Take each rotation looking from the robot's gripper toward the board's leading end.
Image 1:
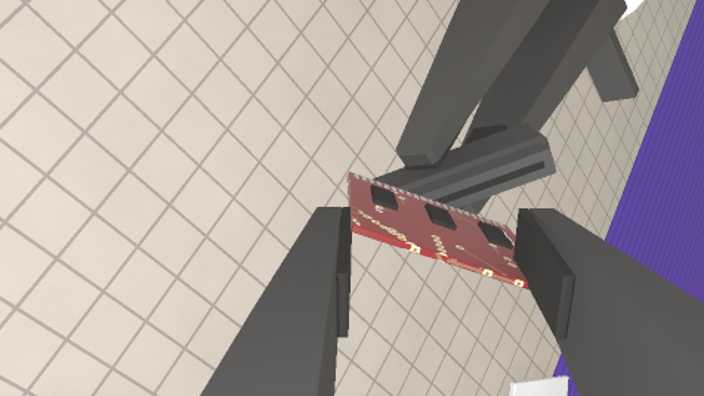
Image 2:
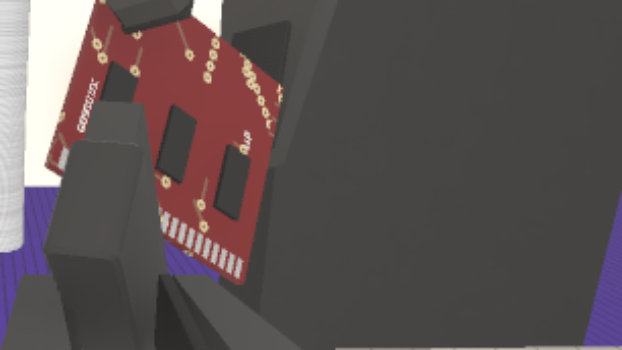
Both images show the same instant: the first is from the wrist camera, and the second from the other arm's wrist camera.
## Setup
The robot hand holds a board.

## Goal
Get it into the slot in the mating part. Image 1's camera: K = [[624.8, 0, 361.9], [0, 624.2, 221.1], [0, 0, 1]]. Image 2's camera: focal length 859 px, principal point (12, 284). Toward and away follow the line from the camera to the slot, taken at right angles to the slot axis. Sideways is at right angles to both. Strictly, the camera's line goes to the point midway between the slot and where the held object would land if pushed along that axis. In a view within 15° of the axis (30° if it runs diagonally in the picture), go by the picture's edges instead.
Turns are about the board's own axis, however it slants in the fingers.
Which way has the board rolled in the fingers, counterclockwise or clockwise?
clockwise

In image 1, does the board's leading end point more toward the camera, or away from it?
away

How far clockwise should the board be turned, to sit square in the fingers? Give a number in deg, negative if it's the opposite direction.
-19
